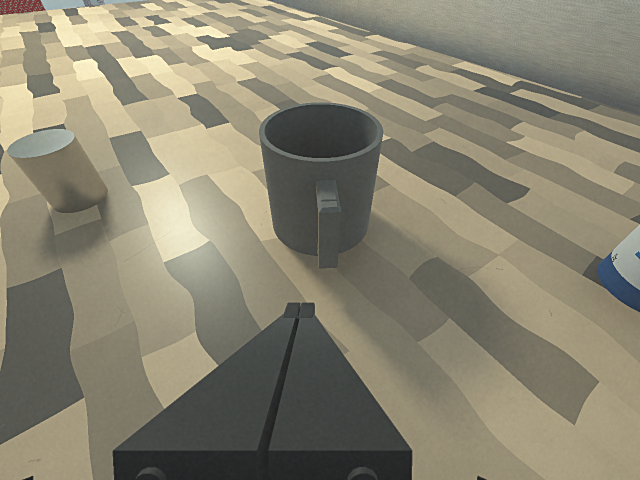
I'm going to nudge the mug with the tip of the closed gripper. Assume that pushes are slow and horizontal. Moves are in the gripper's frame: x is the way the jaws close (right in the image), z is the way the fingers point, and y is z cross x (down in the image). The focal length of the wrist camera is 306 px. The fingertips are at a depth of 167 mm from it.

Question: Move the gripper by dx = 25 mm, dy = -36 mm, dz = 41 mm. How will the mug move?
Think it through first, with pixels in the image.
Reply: The push goes from [301, 313] to [342, 240].
In the image, it goes mostly up.
The center of mass is at [321, 191]. Projected to the push's height, it's at [321, 198].
The push's line passes right of the center of mass.
Pushing up, right of the center of mass, turns it counterclockwise.
Answer: It slides, and turns counterclockwise by about 10° (seen from above).

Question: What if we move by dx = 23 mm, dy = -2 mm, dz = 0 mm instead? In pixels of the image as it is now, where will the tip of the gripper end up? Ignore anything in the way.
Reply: [343, 308]

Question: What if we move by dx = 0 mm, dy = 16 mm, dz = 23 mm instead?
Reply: [303, 326]

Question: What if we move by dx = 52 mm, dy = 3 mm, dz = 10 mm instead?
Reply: [392, 312]

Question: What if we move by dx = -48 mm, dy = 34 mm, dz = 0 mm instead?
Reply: [214, 372]

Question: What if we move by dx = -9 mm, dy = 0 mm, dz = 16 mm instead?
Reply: [287, 304]

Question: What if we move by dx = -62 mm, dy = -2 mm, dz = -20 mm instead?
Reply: [169, 323]

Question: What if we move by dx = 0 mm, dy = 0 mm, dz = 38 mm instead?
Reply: [304, 295]
